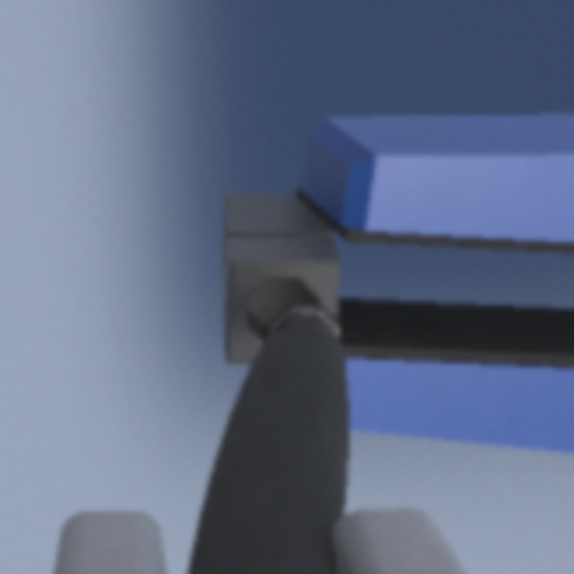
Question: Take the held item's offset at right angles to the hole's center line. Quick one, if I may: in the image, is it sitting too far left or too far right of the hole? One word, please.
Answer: right
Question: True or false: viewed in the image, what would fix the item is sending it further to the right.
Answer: False
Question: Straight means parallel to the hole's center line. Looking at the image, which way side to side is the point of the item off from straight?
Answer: Right
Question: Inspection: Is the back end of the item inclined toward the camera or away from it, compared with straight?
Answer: The back end is inclined 7° toward the camera.
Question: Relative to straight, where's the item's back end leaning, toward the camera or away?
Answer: It's leaning toward the camera.
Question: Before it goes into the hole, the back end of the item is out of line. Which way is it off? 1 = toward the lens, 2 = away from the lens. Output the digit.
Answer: 1
